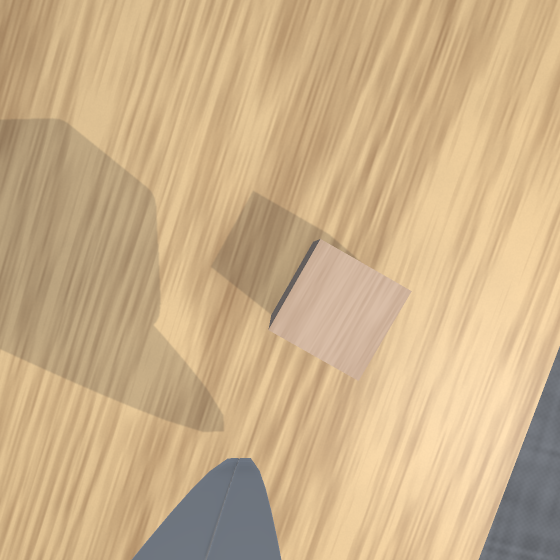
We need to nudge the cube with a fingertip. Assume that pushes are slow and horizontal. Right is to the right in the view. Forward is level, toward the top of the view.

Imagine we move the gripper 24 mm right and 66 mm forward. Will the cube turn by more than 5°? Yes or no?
Yes

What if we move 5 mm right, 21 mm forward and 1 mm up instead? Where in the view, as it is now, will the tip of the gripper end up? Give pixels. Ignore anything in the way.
(253, 409)

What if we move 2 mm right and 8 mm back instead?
(245, 486)
